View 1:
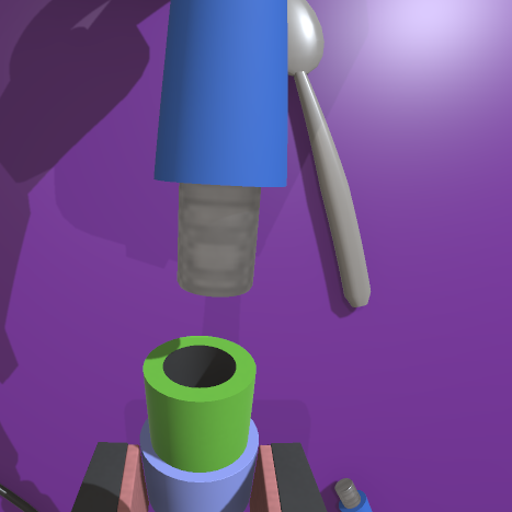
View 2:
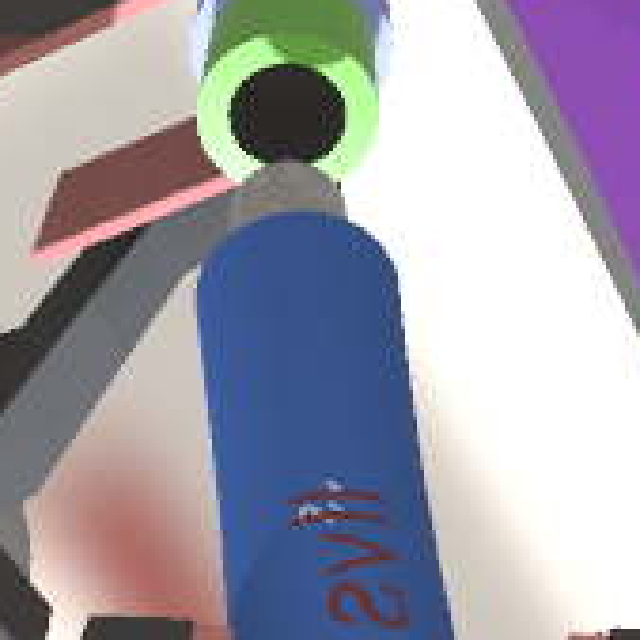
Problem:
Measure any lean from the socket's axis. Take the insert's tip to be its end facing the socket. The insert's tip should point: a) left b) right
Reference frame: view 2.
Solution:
b
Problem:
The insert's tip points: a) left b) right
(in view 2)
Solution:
a
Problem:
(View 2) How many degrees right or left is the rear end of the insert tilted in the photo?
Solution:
5° right.
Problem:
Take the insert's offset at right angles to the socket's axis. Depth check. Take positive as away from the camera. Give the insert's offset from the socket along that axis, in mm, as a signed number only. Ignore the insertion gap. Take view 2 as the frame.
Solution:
+2
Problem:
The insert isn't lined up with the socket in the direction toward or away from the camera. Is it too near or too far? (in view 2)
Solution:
Too far
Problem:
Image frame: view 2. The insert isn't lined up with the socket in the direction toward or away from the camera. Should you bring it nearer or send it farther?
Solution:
Nearer
